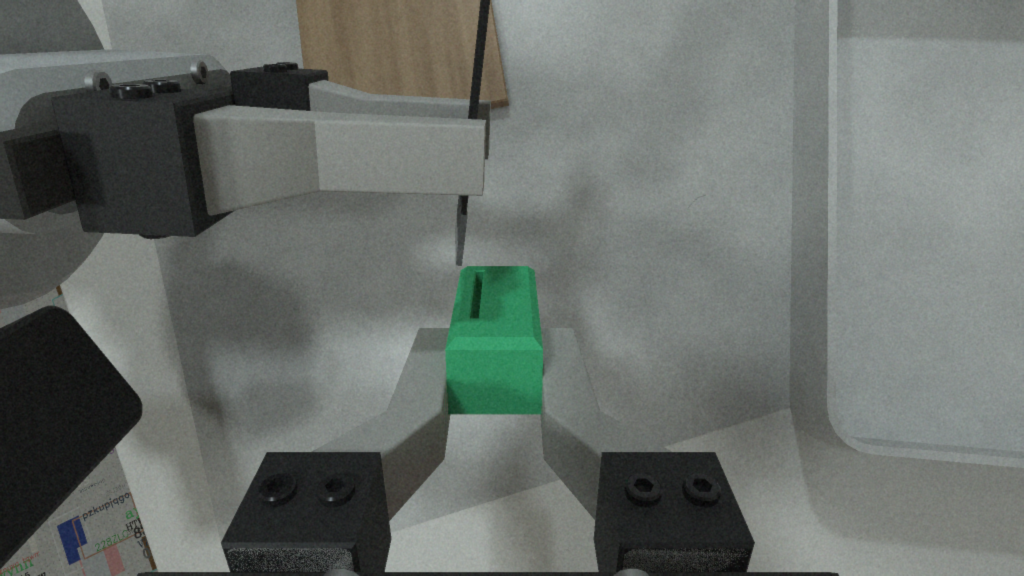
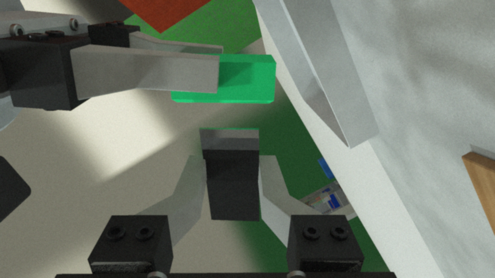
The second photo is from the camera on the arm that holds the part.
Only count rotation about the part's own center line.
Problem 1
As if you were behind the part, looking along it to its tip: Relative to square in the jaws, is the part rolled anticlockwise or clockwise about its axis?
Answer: anticlockwise
